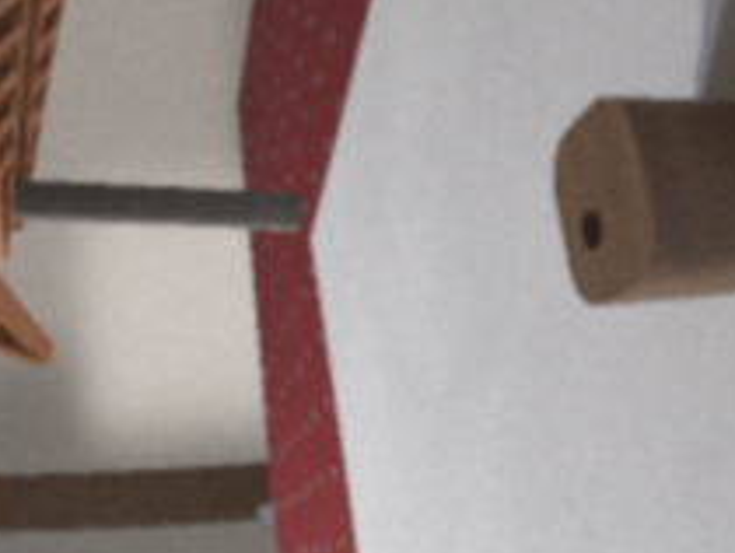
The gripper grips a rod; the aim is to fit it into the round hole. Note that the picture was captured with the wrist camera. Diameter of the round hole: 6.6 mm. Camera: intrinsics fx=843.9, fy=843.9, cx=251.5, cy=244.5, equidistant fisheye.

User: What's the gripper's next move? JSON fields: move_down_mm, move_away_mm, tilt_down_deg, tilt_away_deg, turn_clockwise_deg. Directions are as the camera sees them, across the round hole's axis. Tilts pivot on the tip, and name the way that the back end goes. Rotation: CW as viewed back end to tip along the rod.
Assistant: {"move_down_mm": 4.0, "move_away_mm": -6.5, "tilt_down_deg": 5, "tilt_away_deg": 9, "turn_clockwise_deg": 0}
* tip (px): (296, 211)
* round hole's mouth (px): (591, 228)
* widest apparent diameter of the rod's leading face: 39 px
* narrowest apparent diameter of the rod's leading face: 12 px
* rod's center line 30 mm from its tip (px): (83, 202)
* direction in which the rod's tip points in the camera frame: [0.96, 0.03, 0.27]
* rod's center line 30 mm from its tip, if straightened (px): (83, 220)
